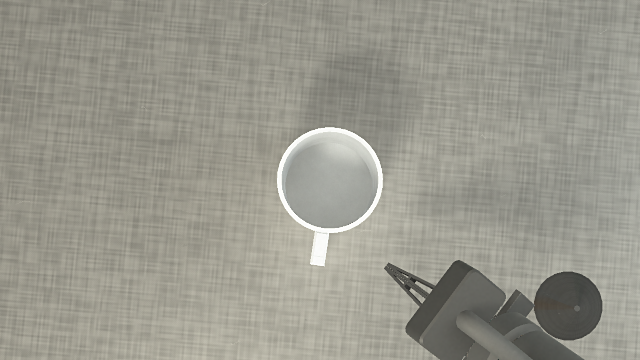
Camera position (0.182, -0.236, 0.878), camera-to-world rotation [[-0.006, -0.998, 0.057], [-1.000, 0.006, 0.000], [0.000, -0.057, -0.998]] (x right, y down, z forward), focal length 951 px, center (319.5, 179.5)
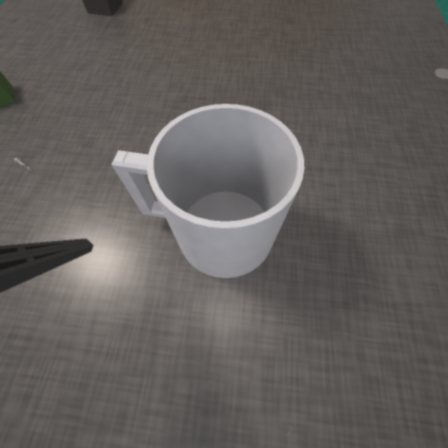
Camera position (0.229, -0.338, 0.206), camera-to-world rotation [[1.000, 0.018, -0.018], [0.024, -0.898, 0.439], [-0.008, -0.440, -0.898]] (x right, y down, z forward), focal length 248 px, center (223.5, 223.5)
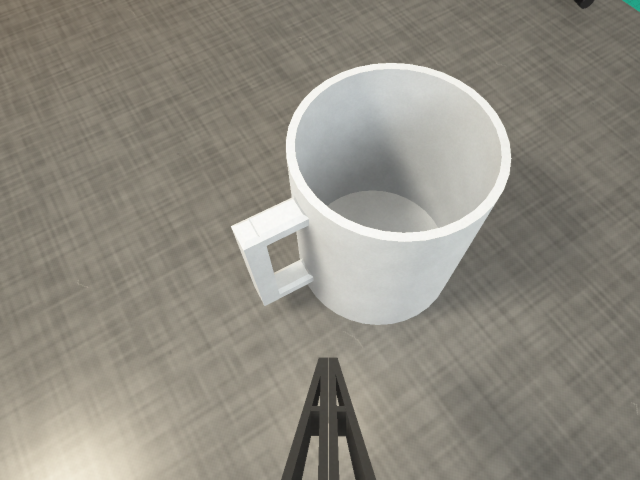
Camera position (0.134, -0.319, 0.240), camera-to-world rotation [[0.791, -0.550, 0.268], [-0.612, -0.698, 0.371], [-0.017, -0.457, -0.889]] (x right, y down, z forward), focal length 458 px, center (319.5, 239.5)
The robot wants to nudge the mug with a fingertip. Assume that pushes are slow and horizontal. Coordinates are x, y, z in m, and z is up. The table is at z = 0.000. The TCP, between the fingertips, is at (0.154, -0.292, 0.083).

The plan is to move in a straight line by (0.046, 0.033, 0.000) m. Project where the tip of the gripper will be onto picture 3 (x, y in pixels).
(368, 222)

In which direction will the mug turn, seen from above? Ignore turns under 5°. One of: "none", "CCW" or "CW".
none
